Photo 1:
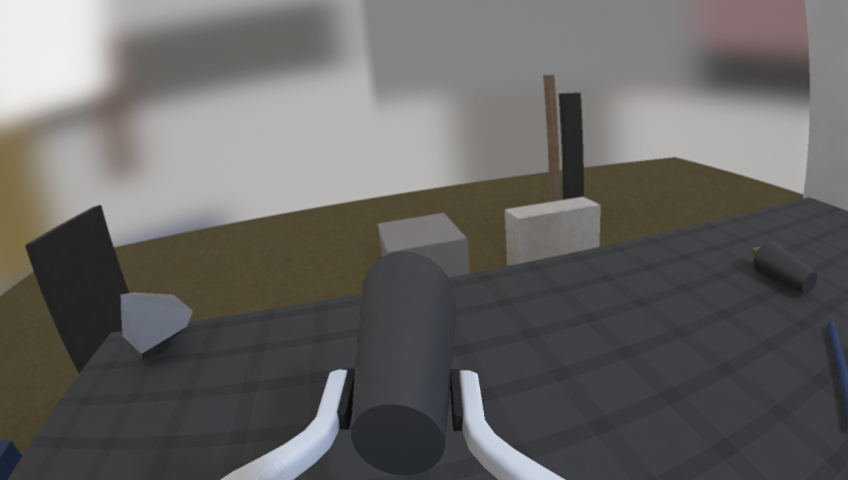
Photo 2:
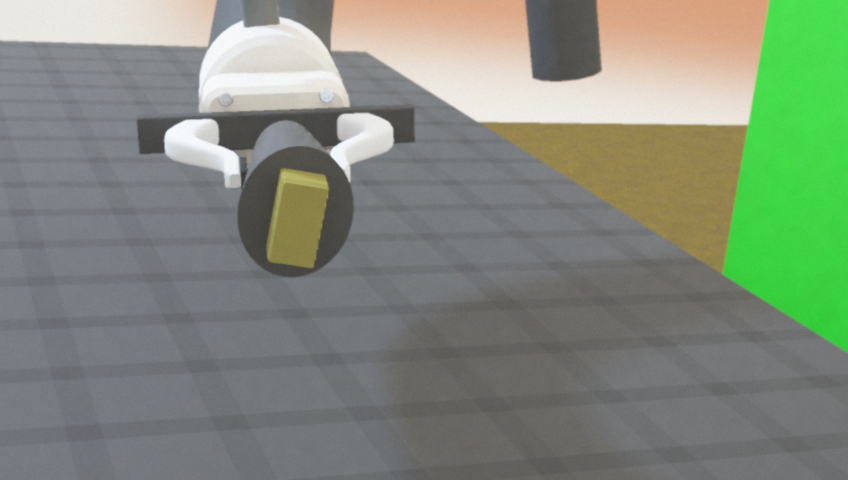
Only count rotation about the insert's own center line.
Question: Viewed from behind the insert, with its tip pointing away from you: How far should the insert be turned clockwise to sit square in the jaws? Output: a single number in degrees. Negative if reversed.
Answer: 12.4
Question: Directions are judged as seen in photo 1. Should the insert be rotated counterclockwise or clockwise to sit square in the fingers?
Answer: clockwise
